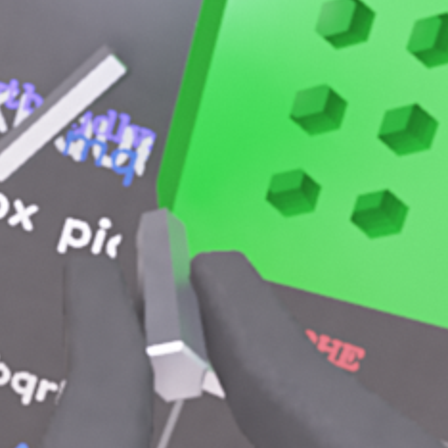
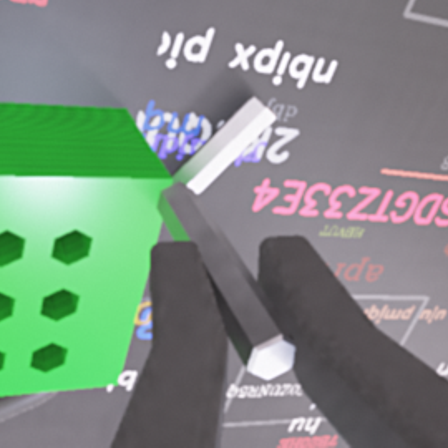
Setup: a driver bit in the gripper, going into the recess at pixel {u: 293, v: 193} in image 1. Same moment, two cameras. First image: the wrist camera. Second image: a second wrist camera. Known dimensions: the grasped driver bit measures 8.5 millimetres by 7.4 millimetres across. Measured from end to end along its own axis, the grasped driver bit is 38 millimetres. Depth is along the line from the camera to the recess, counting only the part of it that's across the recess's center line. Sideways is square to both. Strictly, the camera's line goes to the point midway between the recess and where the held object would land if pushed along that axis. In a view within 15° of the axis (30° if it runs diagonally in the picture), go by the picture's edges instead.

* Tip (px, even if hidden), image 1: (160, 228)
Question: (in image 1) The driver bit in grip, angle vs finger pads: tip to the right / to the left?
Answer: Right
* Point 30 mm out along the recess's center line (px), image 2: (114, 382)
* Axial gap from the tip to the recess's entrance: 0.2 mm
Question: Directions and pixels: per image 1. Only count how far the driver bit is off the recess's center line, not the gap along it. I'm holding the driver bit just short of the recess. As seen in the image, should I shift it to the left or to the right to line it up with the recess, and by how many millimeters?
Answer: To the right, 22.7 mm
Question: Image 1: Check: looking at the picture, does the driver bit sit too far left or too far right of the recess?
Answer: Too far left
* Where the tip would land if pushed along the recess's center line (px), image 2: (174, 196)
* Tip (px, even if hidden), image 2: (174, 197)
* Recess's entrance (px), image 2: (71, 247)
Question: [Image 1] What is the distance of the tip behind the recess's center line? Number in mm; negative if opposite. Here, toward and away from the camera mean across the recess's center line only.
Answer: 1.3
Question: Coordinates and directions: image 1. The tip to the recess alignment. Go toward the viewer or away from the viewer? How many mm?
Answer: 1.3 mm toward
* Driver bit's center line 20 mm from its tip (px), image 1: (166, 292)
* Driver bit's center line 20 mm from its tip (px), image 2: (218, 268)
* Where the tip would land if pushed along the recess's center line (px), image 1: (160, 228)
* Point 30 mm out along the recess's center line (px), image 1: (349, 293)
